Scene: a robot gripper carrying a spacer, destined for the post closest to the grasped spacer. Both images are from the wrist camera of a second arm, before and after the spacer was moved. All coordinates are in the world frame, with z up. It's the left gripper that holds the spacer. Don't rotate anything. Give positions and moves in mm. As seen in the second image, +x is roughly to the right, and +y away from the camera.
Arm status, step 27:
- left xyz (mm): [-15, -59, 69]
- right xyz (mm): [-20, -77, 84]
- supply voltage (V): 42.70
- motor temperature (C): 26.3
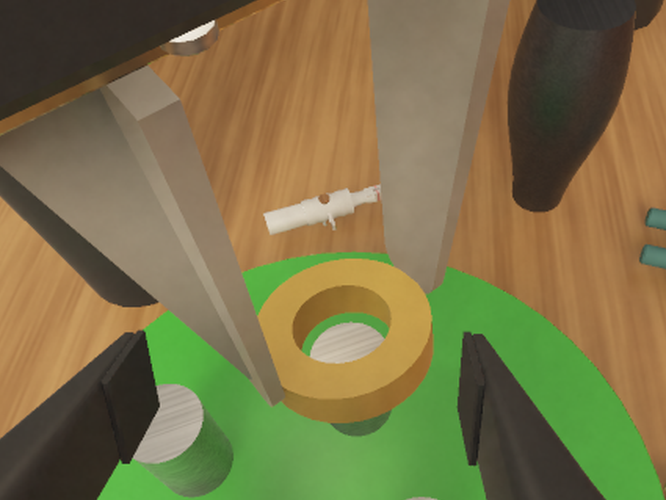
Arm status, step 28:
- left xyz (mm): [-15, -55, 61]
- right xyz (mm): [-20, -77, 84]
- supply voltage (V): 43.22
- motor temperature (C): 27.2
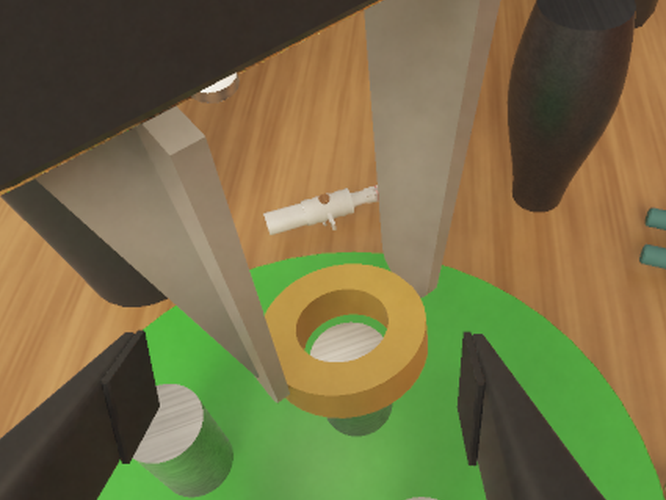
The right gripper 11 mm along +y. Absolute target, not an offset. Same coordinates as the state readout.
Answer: [-20, -66, 84]
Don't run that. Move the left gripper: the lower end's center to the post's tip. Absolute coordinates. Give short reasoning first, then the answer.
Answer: Now at [-15, -55, 61]
Move by [0, 1, -5]
x: -15 + 0 = -15
y: -55 + 1 = -54
z: 61 - 5 = 56
Answer: [-15, -54, 56]
